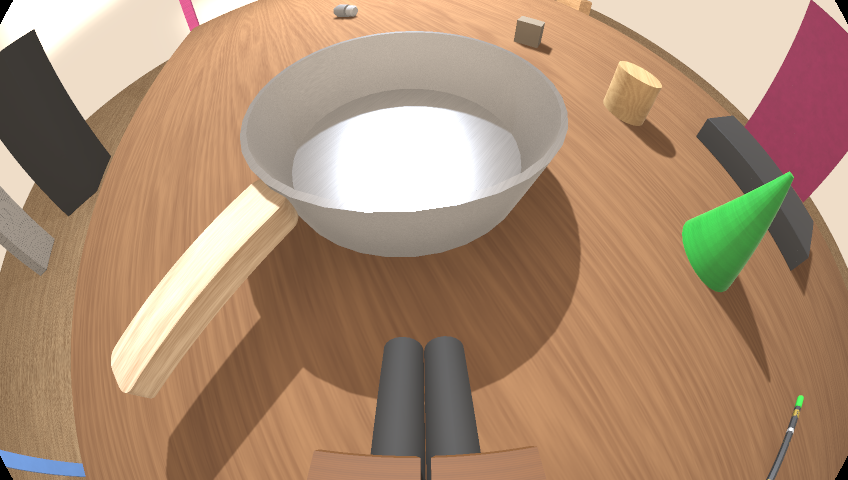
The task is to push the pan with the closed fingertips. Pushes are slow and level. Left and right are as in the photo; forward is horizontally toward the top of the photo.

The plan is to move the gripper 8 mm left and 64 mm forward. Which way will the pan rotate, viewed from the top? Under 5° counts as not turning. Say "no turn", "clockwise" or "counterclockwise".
no turn
